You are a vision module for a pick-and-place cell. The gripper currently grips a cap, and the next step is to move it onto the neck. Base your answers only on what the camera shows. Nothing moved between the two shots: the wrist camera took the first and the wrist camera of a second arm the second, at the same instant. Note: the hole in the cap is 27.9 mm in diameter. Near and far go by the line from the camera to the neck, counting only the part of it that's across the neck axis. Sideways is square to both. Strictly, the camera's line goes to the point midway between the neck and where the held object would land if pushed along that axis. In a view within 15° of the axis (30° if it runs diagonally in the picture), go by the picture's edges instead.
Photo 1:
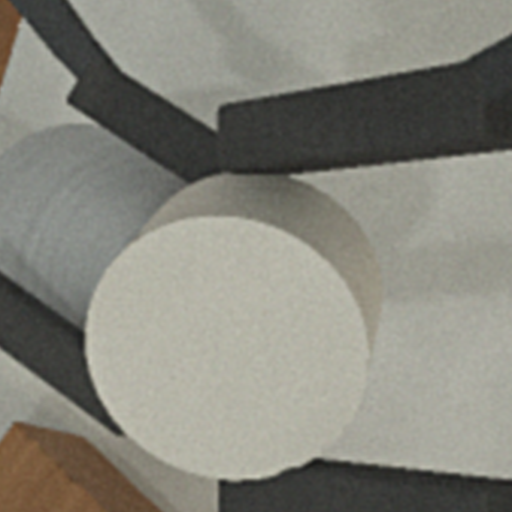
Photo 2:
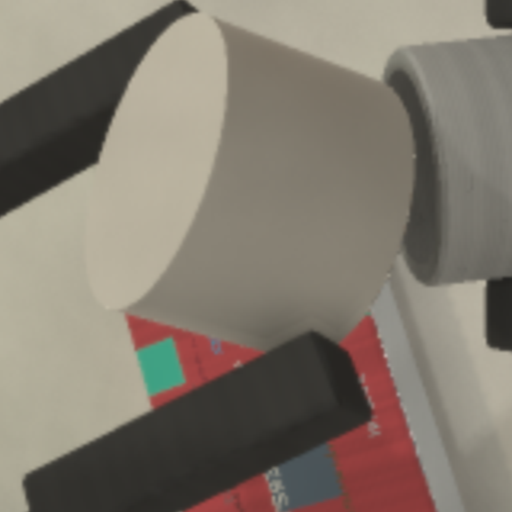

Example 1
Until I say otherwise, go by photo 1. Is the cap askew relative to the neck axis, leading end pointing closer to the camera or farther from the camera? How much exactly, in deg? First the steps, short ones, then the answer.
Leading end at (252, 291)
20 mm back along its center line: (224, 347)
If it were straight, that would be at (315, 318)
The difference has a component of 58.6 px closer to the camera
At about 8.62 px/mm, that's 58.6 / 8.62 = 6.8 mm
Its back end leans asin(6.8 / 20) = 20° that way, so its leading end points farther from the camera
=> Farther, 20°
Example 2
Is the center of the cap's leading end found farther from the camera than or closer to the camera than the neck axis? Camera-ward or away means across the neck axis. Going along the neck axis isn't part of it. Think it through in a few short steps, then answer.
Photo 1: leading end at (252, 291), neck at (228, 319)
Photo 2: leading end at (330, 218), neck at (408, 167)
Let g be the gap along the axis, d the offset away from photo 1's camera, and s the offset downward in photo 1
s ≈ -4.5 mm
In photo 1 it looks 0.9 mm out along the axis: 0.36 g + 0.93 d + 0.03 s = 0.9
In photo 2 it looks 8.8 mm out along the axis: 0.97 g + 0.24 d + 0.02 s = 8.8
Solving: g = 9.8 mm, d = -2.7 mm
=> Closer
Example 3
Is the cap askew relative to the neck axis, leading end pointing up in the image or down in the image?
Up
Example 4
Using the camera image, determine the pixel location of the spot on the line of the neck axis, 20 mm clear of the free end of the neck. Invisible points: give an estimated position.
(283, 348)
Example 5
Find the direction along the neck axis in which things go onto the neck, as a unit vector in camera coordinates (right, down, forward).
[-0.13, -0.15, 0.98]
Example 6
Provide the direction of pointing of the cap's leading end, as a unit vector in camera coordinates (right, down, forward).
[0.34, -0.31, 0.89]
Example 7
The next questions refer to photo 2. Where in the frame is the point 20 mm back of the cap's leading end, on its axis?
(164, 163)
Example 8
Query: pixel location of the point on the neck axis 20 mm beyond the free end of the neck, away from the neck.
(228, 188)
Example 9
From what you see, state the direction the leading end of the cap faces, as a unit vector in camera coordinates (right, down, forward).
[0.87, 0.29, 0.40]
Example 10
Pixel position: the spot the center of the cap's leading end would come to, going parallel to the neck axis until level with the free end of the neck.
(419, 207)
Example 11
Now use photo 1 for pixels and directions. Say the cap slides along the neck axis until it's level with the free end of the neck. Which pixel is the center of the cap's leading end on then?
(227, 280)
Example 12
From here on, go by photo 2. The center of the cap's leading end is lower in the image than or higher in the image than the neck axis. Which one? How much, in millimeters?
Lower, 4.4 mm
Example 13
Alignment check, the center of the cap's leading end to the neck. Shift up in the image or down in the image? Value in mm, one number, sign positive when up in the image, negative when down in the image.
4.4
